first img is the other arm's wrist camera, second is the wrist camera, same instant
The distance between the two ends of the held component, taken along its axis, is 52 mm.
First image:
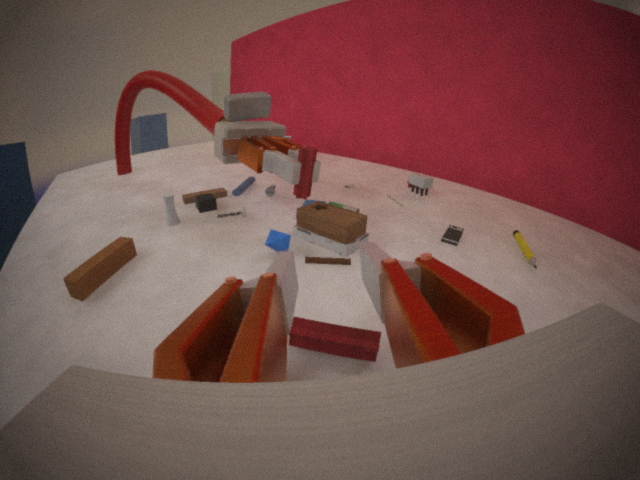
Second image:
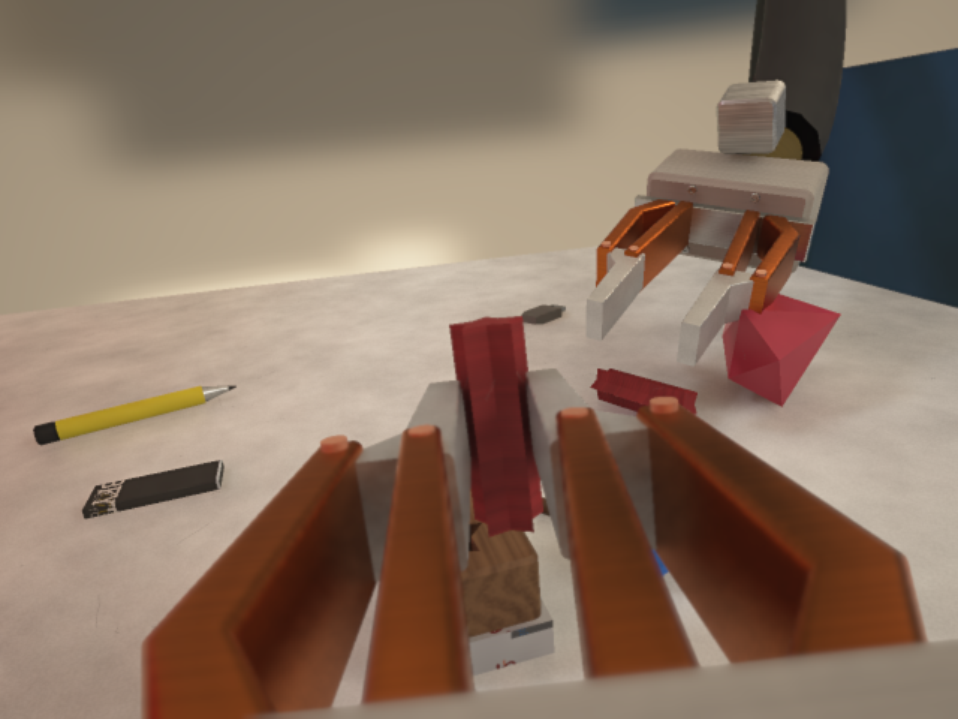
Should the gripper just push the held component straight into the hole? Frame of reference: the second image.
No. Tilt the held component's top 9 degrees to the near side, pivoting on its leading end. Twist it 14 degrees counterclockwise, as seen from its top. Move the held component 16 mm left and 12 mm to the far side. Then guide it straight in.
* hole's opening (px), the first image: (320, 207)
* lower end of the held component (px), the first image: (301, 196)
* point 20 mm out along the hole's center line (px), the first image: (321, 189)
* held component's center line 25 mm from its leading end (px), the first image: (304, 173)
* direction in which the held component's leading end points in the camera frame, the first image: [-0.16, 0.84, 0.52]
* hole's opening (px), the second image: (449, 537)
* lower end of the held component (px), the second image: (509, 520)
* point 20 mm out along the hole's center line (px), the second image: (442, 475)
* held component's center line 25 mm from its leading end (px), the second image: (498, 427)
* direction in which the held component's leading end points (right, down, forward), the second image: [0.12, 0.97, 0.20]
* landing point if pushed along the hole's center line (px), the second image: (512, 558)
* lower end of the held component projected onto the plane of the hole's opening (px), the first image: (301, 207)
